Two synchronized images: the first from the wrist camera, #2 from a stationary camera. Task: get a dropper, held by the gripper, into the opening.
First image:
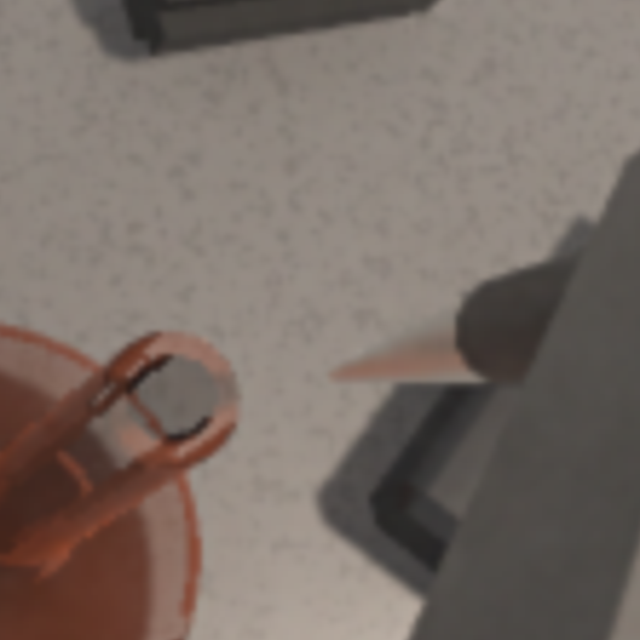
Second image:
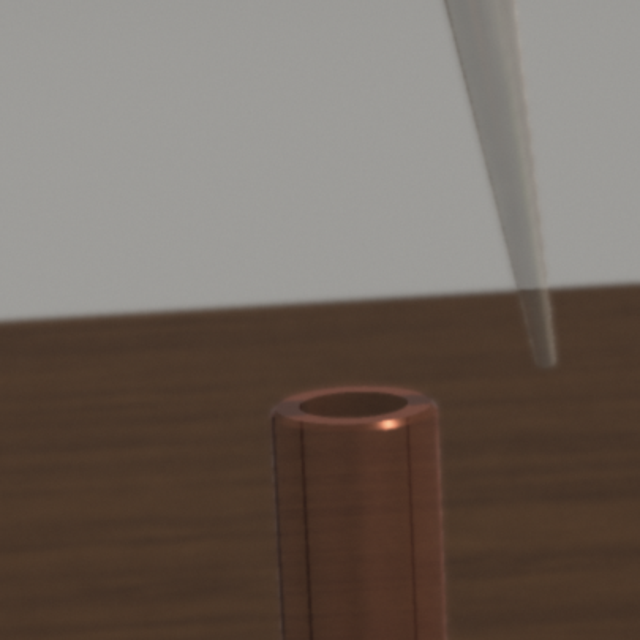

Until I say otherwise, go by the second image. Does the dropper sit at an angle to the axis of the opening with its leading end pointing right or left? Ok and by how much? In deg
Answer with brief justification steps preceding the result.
Leading end at (546, 363)
20 mm back along its center line: (495, 81)
If it were straight, that would be at (537, 62)
The difference has a component of 43.8 px left
At about 15.84 px/mm, that's 43.8 / 15.84 = 2.8 mm
Its rear end leans asin(2.8 / 20) = 8° that way, so its leading end points right
Answer: 8° right
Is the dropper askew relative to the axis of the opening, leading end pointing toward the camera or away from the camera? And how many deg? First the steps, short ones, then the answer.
If it were straight, the dropper would be seen about 76° from end-on
It's seen about 66° from end-on
Its rear end leans 76 - 66 = 10° toward the camera, so its leading end points away from the camera
Answer: 10° away
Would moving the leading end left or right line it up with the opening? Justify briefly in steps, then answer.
Leading end at (546, 363), opening at (353, 404)
Gap along the axis ≈ 1.9 mm
Pushed straight in, it lands at (547, 391)
Its miss has a component of 194.2 px right
Scale that way ≈ 15.37 px/mm
Offset = 194.2 / 15.37 = 12.6 mm
Answer: Left
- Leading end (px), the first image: (336, 373)
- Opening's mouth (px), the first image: (173, 398)
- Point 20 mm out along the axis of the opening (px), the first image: (262, 331)
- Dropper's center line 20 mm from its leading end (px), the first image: (403, 356)
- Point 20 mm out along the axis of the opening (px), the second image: (340, 104)
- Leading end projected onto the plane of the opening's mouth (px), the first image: (327, 379)
